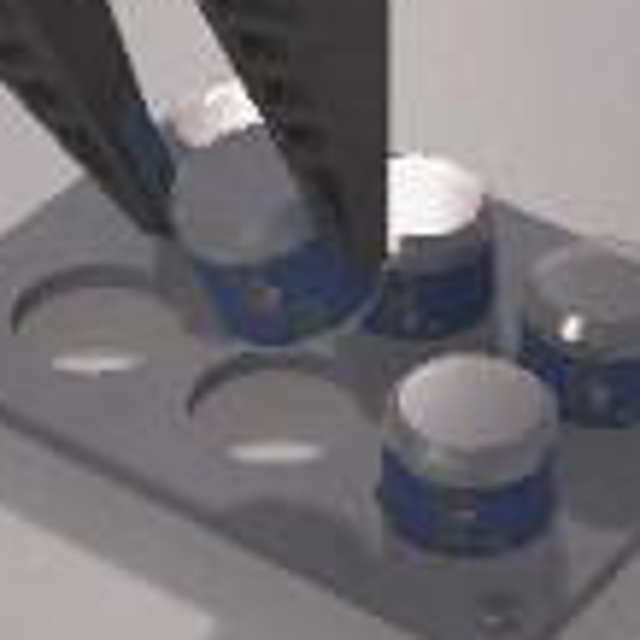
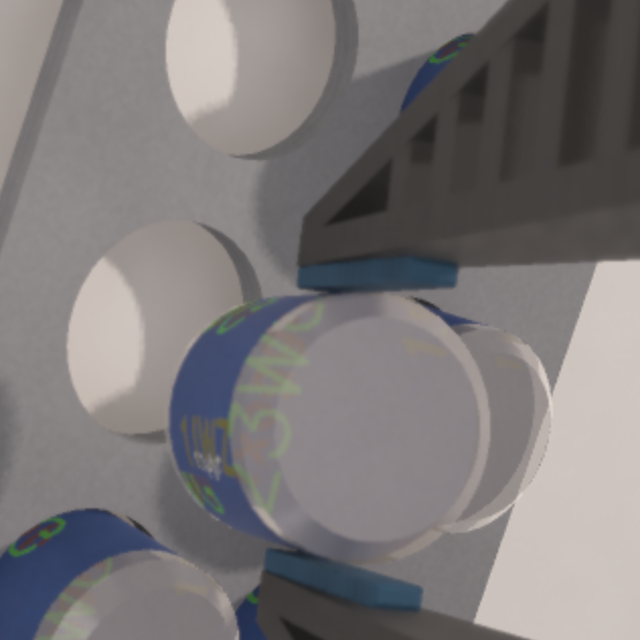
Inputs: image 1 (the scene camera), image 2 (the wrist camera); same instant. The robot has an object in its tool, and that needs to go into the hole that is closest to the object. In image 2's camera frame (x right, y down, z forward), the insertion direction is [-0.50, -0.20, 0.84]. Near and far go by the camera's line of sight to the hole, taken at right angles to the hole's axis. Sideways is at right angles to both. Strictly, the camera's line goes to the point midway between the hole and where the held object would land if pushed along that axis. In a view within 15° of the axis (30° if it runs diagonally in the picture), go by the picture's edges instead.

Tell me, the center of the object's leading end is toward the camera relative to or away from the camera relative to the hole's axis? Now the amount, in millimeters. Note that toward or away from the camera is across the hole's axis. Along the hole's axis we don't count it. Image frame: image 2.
away, 1.8 mm

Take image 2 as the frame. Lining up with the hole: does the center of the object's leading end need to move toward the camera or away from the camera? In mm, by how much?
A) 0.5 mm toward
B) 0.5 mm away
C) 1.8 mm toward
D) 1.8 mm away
C
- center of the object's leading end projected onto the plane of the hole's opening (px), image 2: (169, 370)

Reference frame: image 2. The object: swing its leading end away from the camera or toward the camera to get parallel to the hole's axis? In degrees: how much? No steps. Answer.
toward, 17°

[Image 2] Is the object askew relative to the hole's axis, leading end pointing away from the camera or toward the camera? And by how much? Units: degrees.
away, 17°
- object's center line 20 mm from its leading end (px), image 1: (257, 191)
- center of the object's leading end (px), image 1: (305, 299)
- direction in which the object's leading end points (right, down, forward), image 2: [-0.30, 0.02, 0.95]
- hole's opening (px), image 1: (277, 403)

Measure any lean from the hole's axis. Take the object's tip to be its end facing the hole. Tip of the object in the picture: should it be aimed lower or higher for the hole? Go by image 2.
higher

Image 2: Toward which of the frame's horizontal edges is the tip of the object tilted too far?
Toward the bottom edge

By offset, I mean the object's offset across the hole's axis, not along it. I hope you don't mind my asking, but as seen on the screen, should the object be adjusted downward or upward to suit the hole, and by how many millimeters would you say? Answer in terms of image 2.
Upward, 3.3 mm

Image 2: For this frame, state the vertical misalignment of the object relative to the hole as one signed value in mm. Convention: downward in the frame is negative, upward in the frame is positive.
-3.3 mm
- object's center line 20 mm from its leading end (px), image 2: (361, 427)
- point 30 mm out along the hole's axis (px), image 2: (350, 410)
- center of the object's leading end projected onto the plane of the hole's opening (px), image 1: (306, 408)
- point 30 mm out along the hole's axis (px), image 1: (275, 218)
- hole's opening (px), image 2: (169, 333)
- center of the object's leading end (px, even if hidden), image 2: (269, 416)

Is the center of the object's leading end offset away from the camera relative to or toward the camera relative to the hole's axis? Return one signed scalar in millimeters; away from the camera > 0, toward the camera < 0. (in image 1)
-1.0

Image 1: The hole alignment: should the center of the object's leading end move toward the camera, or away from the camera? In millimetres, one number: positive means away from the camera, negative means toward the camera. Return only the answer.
1.0
